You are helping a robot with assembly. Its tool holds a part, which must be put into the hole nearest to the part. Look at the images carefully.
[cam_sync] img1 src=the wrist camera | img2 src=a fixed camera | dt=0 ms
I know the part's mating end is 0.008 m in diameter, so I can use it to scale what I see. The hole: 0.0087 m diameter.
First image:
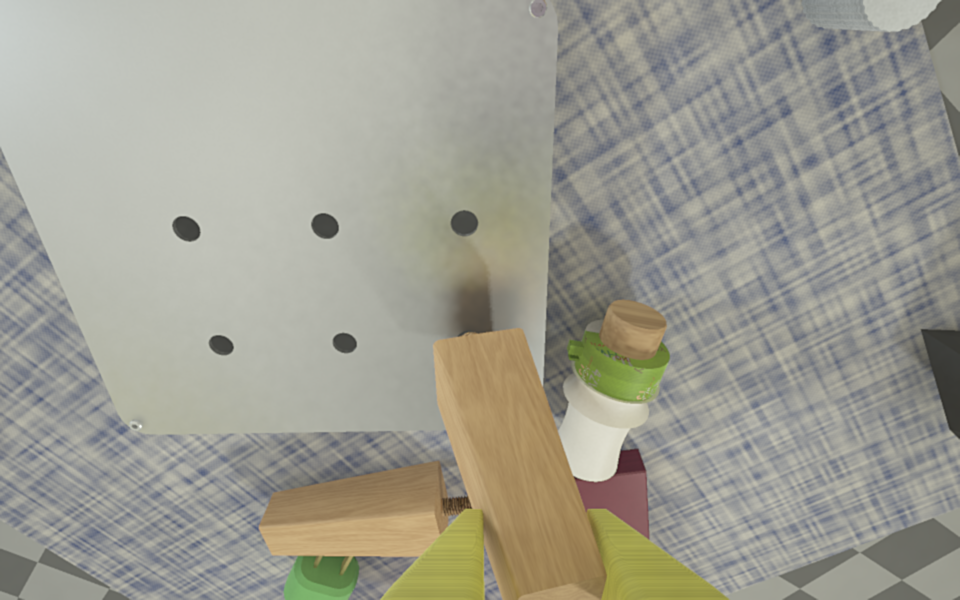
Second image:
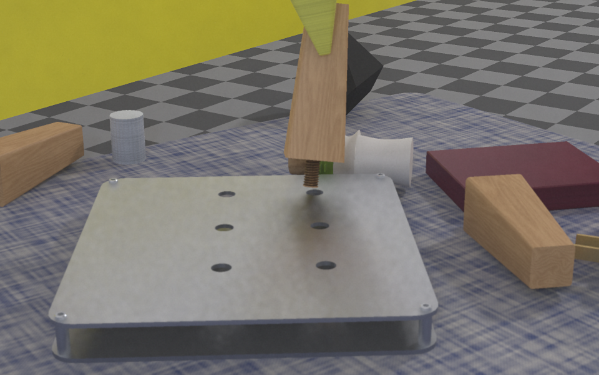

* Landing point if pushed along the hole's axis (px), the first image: (470, 336)
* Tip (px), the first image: (470, 340)
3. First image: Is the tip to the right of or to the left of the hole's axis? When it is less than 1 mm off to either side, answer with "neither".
neither
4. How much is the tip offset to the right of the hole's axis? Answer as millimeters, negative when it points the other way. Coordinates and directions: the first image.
0.4
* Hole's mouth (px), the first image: (468, 341)
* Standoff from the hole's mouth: 2.9 mm
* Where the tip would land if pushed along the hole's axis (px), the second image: (310, 192)
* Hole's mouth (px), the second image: (314, 192)
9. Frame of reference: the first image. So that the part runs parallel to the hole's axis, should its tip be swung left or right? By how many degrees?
Right, 13°
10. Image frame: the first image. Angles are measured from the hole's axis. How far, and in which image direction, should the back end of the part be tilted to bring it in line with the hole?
13° to the left
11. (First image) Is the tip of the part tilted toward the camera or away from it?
toward
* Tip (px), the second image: (310, 186)
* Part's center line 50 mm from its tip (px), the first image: (508, 455)
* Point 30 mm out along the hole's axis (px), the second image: (314, 134)
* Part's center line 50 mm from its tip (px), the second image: (320, 86)
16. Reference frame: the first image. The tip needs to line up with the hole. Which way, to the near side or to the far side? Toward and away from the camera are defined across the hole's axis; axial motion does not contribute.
Far side
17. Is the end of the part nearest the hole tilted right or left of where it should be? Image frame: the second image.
left
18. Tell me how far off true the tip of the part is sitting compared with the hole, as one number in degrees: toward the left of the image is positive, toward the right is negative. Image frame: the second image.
6°
